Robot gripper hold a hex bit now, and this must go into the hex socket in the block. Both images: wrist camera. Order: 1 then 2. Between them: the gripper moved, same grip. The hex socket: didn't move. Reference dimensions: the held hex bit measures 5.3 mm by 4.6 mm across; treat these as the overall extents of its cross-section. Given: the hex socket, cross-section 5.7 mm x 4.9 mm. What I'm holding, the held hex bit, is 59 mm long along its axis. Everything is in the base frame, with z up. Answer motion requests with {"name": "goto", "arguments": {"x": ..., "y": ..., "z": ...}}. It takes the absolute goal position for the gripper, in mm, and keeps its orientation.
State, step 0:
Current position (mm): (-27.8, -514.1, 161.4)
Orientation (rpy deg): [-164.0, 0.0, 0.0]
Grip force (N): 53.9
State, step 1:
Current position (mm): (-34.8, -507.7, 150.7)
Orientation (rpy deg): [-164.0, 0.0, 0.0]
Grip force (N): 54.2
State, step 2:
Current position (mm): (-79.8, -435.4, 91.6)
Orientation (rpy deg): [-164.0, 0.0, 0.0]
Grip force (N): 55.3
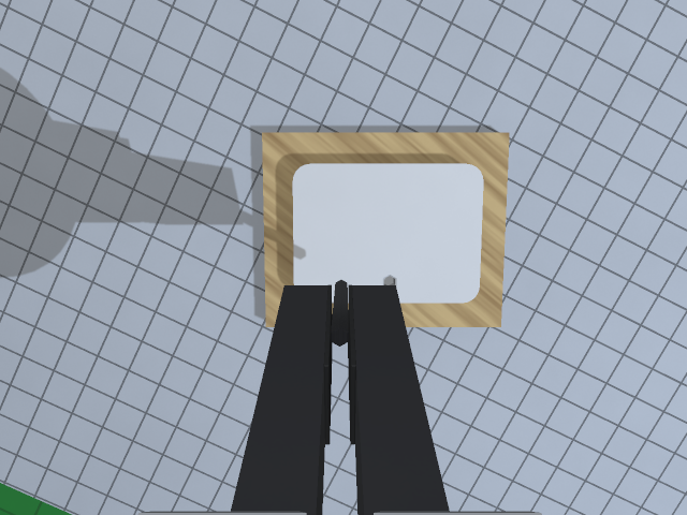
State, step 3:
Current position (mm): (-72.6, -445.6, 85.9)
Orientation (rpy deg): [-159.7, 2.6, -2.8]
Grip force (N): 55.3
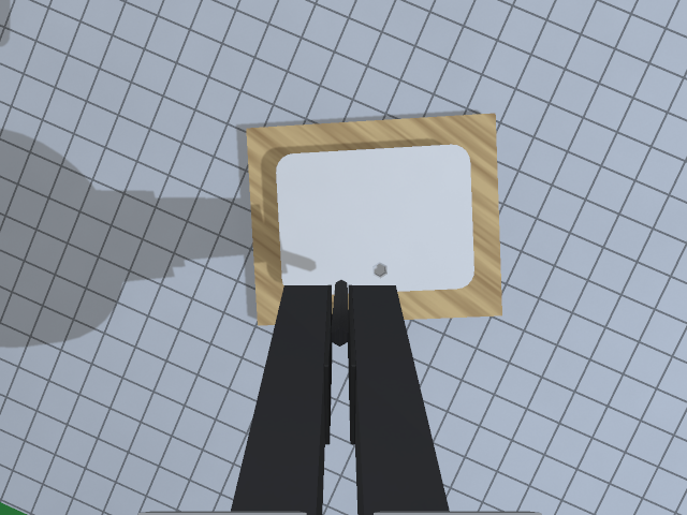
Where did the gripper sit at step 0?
(-27.8, -514.1, 161.4)
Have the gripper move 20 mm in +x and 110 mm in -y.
{"name": "goto", "arguments": {"x": -52.6, "y": -555.6, "z": 85.9}}
